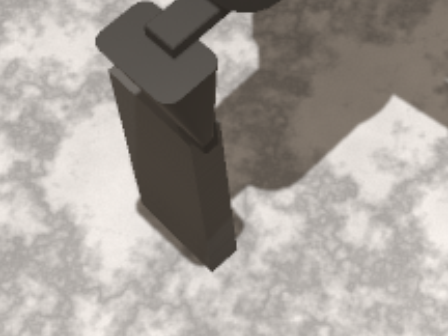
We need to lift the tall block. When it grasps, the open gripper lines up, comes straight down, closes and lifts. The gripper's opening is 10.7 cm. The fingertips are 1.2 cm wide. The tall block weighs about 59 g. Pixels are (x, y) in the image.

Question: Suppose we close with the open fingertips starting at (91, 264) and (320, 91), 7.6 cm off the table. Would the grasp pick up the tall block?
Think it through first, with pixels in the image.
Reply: Way in: clear.
The fingers overlap it by 3.0 cm from their tips.
Width at the pads: 1.4 cm
Once gripped, the pads press on it head-on.
Weight: about 59 g
Center of mass: (177, 166), 2.0 cm horizontally from the middle of where it's gripped
The pads can hold that.
Answer: Yes
